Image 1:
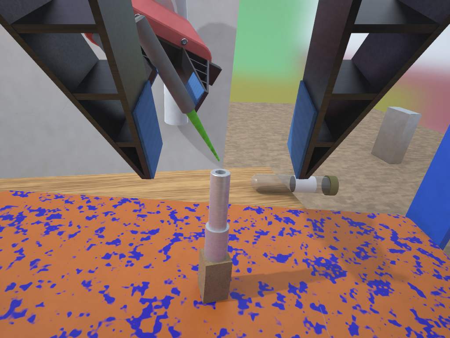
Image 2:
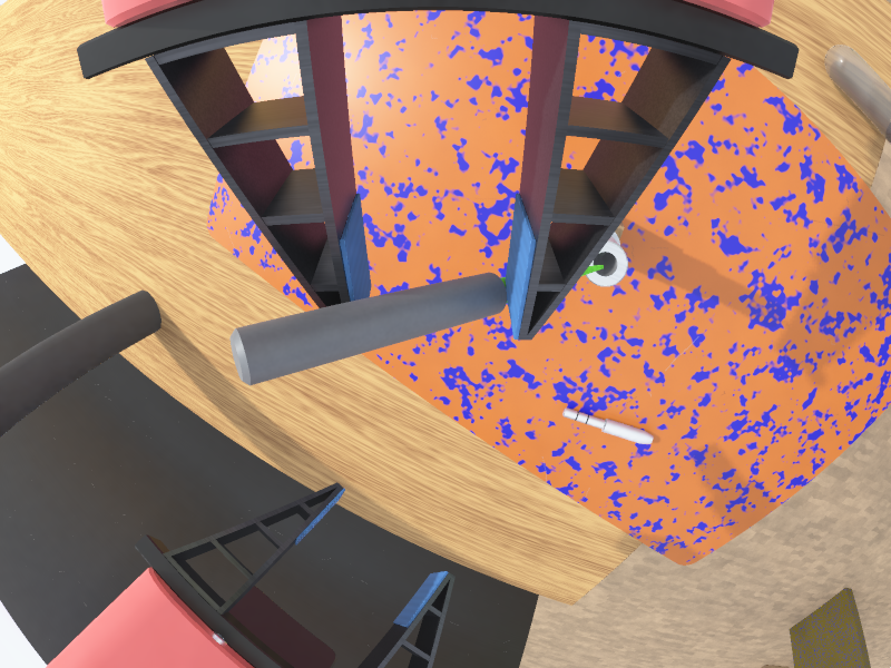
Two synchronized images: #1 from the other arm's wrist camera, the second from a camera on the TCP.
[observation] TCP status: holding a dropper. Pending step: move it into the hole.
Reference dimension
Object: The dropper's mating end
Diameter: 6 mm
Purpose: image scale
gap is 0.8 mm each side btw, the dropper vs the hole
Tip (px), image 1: (219, 160)
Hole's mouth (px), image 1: (220, 172)
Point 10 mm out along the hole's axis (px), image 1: (221, 158)
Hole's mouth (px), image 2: (605, 264)
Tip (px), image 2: (601, 266)
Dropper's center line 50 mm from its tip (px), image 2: (472, 298)
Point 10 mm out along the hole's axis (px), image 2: (607, 269)
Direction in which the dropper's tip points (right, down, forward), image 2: [0.80, -0.22, 0.56]
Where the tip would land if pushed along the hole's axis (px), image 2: (600, 262)
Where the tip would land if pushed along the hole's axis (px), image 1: (218, 172)
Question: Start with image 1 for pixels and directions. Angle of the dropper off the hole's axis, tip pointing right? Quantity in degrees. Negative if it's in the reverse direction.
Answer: 26
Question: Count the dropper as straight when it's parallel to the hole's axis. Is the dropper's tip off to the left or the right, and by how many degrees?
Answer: The right, 26°
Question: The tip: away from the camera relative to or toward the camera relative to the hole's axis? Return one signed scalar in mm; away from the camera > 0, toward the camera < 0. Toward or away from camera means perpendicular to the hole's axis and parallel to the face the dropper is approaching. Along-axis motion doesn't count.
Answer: 0
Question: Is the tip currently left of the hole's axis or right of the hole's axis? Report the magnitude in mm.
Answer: Left, 2 mm
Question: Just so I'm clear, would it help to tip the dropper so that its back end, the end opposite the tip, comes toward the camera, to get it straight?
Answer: No
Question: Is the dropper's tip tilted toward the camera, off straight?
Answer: No.
